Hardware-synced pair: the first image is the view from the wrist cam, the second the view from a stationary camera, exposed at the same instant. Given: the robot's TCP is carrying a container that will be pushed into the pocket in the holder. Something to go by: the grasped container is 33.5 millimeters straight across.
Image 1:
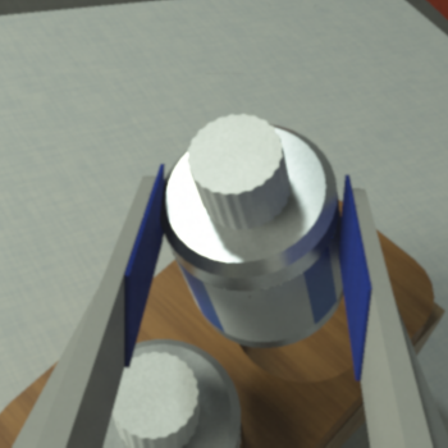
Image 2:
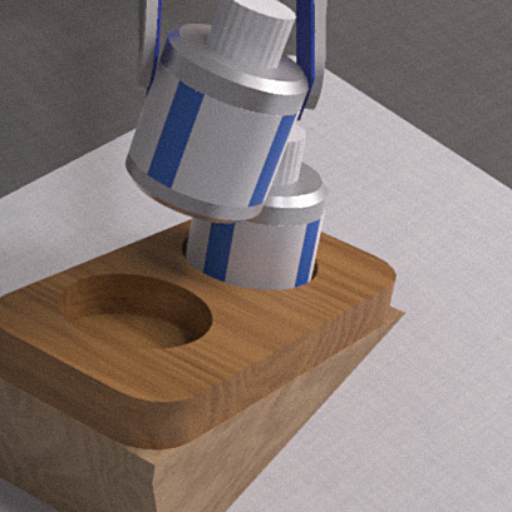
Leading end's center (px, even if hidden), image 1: (270, 277)
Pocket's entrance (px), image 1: (302, 310)
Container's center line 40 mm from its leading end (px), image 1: (241, 177)
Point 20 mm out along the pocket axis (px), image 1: (309, 274)
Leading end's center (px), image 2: (191, 191)
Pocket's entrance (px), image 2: (136, 309)
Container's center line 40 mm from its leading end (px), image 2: (248, 35)
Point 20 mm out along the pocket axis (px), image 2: (147, 234)
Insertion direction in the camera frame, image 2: [-0.20, 0.87, 0.45]
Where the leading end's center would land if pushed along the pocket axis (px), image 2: (174, 301)
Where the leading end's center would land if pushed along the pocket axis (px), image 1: (264, 332)
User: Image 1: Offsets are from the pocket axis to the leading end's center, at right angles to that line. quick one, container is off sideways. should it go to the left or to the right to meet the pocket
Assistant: to the right
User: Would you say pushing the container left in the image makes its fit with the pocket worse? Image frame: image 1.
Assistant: Yes
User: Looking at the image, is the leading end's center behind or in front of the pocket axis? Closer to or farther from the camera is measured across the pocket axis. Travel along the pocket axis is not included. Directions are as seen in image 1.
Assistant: In front
